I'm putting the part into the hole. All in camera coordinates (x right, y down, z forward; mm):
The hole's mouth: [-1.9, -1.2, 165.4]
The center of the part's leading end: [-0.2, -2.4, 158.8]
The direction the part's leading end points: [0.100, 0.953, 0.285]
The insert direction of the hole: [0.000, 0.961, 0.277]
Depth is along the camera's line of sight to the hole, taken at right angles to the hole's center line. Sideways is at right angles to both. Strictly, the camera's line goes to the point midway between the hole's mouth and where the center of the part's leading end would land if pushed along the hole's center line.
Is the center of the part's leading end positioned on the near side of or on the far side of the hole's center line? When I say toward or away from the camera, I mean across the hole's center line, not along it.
Near side

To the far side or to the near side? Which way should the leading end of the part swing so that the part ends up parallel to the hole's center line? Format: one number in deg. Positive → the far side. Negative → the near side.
-0.5

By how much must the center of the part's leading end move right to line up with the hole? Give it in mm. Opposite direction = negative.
-1.6

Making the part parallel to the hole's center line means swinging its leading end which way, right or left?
Left
